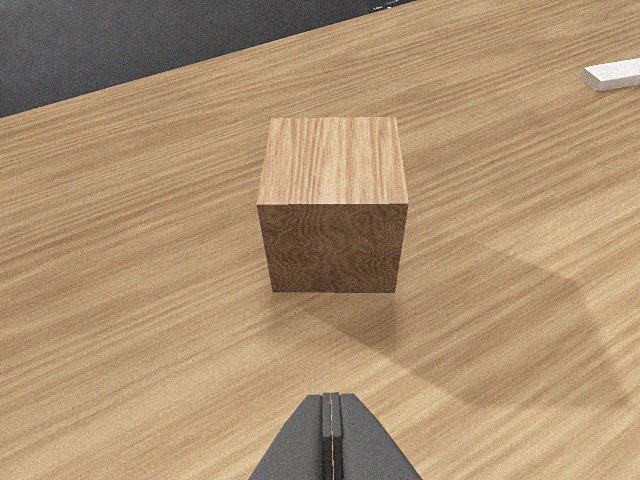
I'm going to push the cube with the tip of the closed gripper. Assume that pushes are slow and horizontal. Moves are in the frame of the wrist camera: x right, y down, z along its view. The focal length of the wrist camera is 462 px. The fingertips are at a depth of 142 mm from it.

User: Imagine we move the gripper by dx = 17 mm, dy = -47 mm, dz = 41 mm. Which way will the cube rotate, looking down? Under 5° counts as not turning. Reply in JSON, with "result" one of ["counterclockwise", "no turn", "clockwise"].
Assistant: {"result": "counterclockwise"}
